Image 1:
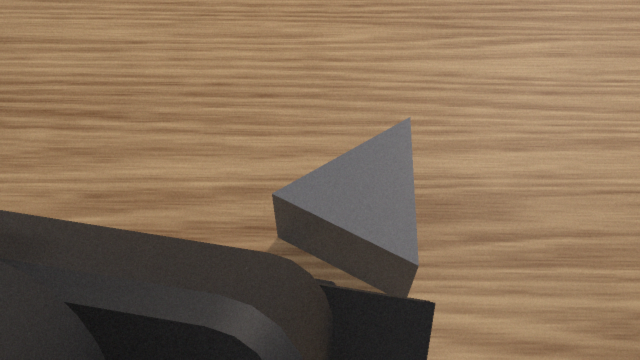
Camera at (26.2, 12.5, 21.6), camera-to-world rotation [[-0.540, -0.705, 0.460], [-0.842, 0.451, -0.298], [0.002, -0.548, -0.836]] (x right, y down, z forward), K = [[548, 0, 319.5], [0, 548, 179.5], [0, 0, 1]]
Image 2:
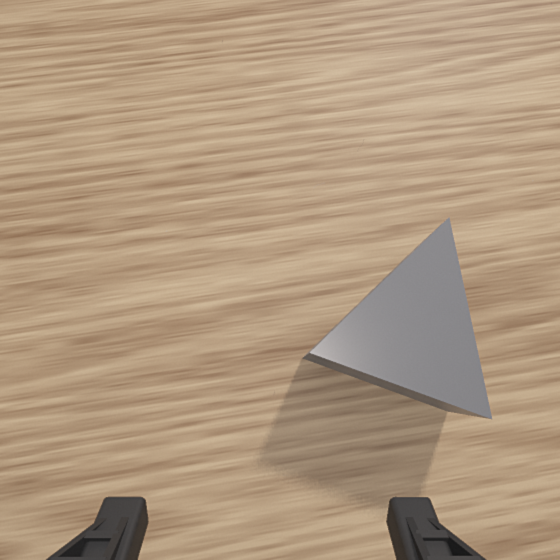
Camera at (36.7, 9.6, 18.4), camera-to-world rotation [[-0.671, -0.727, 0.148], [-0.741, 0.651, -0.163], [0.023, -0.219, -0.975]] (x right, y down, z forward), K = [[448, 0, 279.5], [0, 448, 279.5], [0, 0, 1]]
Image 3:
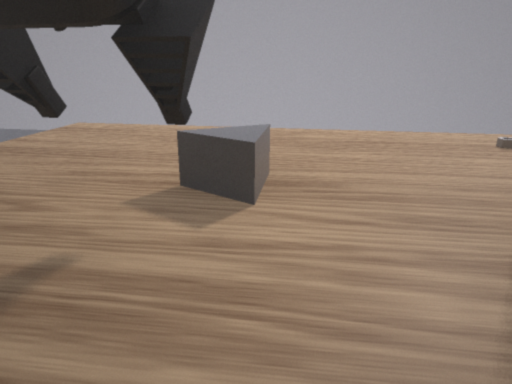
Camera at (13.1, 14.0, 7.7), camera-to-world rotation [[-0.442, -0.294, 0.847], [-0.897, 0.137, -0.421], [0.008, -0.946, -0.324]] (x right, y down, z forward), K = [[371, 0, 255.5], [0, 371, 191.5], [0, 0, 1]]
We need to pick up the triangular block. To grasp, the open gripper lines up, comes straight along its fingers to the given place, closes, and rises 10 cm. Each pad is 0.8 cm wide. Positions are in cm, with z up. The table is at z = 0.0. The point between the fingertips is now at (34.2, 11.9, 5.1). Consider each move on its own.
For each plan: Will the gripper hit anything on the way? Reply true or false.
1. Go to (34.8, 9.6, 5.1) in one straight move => false
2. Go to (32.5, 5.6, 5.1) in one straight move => false
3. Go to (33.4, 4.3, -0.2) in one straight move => true
